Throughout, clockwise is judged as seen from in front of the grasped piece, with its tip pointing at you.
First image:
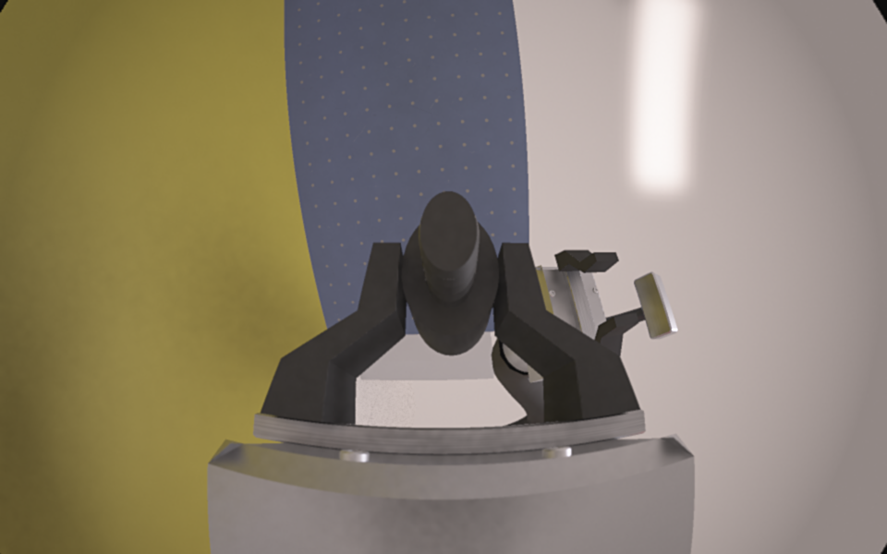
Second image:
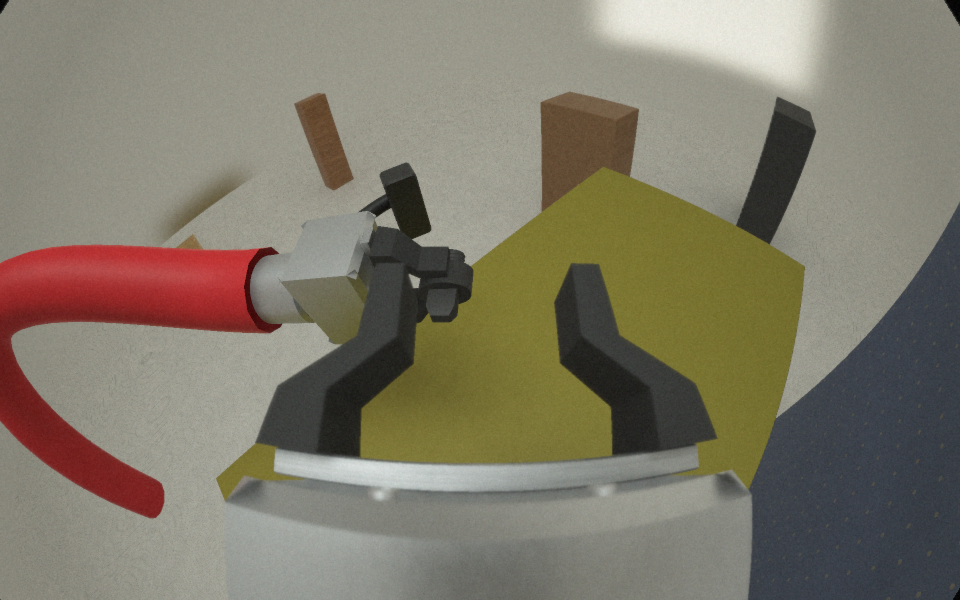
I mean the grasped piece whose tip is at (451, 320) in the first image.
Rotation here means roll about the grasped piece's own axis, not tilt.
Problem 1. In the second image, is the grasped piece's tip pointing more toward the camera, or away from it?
toward
